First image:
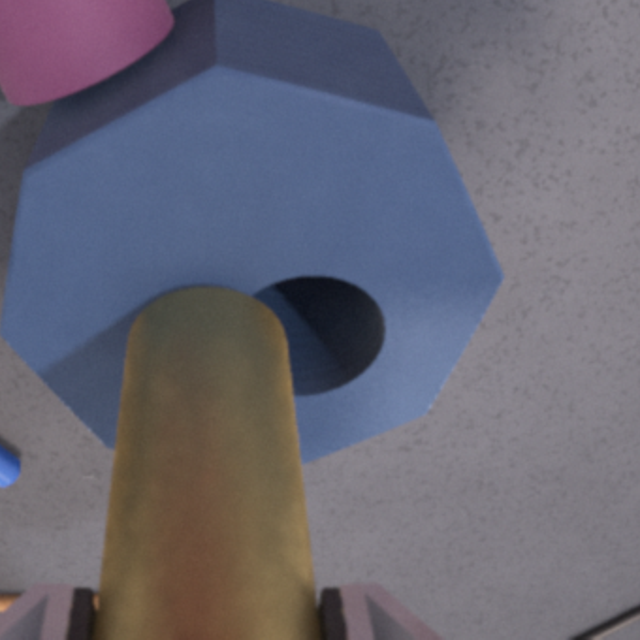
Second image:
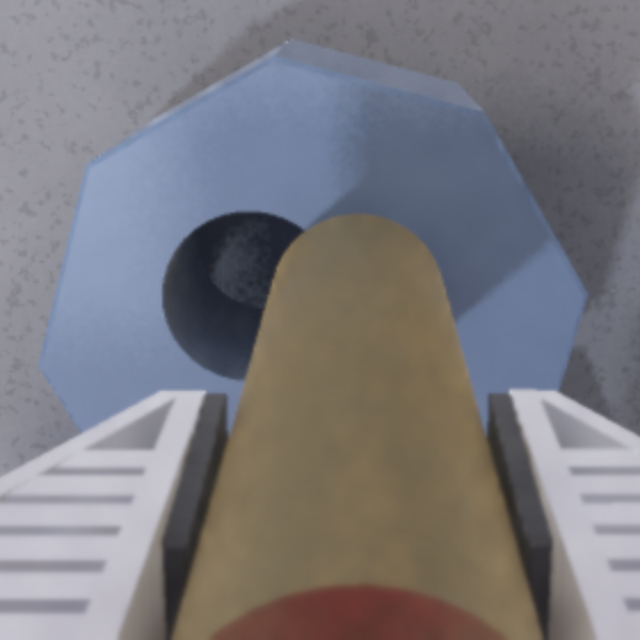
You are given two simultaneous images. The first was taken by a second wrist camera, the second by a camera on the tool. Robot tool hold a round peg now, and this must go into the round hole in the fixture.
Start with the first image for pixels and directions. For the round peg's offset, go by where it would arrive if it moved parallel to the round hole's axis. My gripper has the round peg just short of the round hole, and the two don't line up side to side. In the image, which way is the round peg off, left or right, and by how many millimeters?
Left, 14.3 mm
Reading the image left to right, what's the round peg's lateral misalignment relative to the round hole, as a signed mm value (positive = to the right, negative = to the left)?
-14.3 mm
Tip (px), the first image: (207, 349)
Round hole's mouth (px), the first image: (306, 339)
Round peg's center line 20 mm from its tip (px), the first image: (207, 454)
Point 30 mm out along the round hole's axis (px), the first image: (331, 504)
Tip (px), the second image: (357, 298)
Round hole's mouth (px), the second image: (249, 297)
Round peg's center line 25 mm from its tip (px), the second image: (357, 374)
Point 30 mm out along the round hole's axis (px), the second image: (217, 390)
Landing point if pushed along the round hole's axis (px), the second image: (357, 294)
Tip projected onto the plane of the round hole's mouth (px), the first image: (207, 342)
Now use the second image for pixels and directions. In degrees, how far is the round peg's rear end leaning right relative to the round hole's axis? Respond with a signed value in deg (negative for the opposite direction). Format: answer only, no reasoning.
0
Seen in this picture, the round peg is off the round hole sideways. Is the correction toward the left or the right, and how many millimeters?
Toward the left, 14.1 mm
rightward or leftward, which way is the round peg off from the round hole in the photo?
rightward
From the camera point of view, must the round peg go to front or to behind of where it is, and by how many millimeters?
To behind, 2.7 mm
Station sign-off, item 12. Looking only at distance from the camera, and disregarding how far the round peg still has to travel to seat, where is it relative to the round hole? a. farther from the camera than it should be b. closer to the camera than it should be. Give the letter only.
b
